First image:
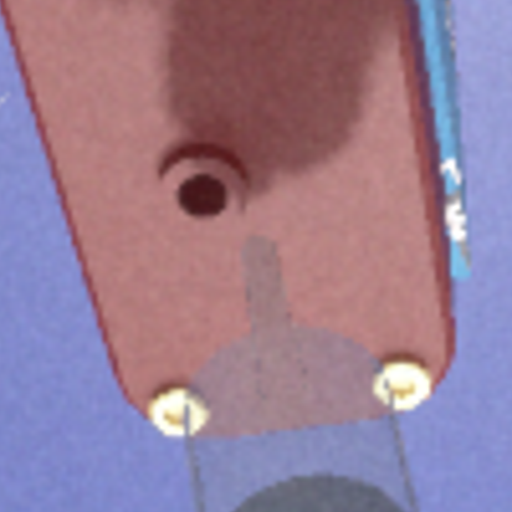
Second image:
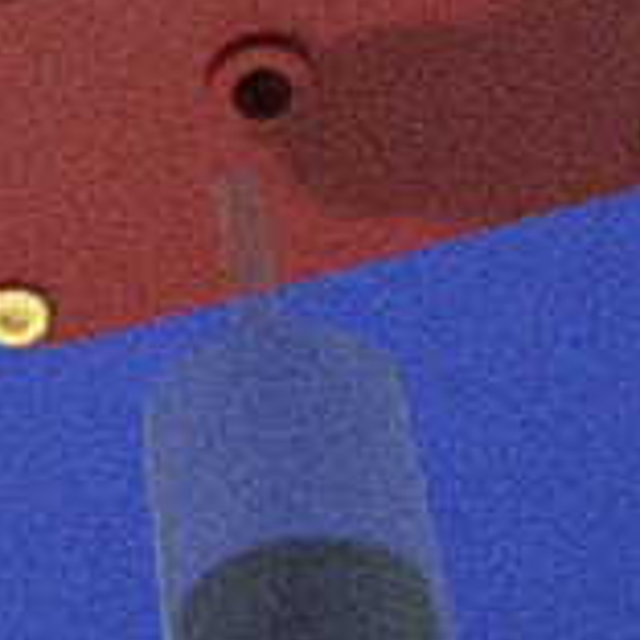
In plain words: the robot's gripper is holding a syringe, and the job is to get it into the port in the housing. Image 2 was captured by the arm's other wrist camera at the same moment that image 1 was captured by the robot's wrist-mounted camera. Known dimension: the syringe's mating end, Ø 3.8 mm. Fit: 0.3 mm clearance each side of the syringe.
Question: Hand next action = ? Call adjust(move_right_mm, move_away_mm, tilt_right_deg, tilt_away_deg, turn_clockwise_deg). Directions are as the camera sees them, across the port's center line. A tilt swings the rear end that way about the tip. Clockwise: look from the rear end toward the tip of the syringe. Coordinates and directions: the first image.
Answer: adjust(-4.9, -2.2, -7, 1, 0)
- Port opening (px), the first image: (202, 196)
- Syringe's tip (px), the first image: (258, 250)
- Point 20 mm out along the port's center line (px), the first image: (193, 344)
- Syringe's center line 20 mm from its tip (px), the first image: (285, 399)
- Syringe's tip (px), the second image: (237, 184)
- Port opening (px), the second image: (261, 94)
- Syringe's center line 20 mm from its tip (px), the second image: (269, 392)
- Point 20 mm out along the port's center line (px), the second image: (291, 264)
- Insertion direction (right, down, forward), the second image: [0.00, -0.62, 0.78]
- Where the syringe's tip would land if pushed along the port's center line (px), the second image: (232, 154)
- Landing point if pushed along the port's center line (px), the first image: (258, 223)

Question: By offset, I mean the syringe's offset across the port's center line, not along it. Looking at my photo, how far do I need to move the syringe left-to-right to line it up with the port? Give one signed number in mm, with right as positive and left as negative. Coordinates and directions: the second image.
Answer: +2.7 mm

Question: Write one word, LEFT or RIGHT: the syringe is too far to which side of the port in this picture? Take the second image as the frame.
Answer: LEFT
